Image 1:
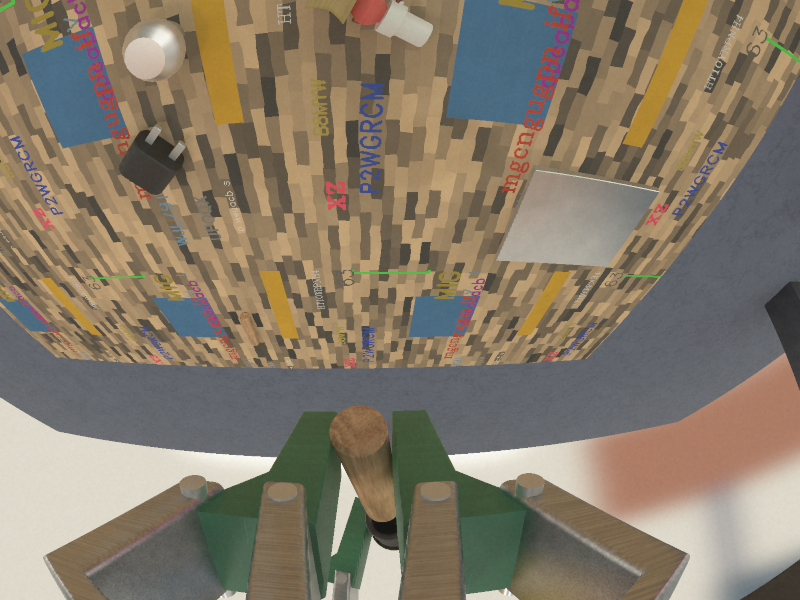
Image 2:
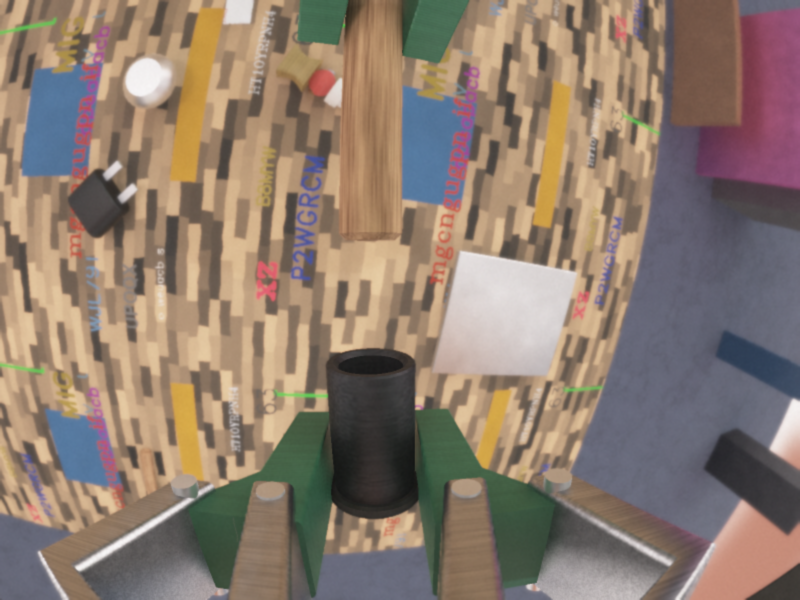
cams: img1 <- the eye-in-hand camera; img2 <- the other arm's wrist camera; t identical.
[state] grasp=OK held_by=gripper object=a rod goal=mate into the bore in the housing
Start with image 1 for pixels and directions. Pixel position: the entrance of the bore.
(387, 518)
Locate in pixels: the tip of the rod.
(382, 506)
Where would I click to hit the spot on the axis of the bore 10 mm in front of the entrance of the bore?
(385, 514)
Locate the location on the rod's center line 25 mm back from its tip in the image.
(375, 485)
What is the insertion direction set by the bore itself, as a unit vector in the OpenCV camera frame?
[0.07, 0.65, 0.76]
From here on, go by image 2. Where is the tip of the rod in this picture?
(370, 240)
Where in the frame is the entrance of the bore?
(370, 361)
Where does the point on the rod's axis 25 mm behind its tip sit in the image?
(371, 116)
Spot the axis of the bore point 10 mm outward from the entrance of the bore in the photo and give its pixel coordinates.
(369, 312)
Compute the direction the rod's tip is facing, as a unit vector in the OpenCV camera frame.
[0.00, 0.99, 0.12]
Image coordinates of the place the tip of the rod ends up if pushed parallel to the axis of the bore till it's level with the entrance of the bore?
(372, 360)
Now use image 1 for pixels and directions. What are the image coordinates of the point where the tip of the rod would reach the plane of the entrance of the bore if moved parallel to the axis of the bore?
(389, 517)
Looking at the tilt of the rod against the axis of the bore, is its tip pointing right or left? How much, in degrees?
1.3 degrees left
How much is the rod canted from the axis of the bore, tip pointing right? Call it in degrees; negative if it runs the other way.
-1.3
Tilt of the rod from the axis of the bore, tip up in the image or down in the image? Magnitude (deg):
3.5 degrees down
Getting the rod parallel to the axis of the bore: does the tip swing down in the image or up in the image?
Up
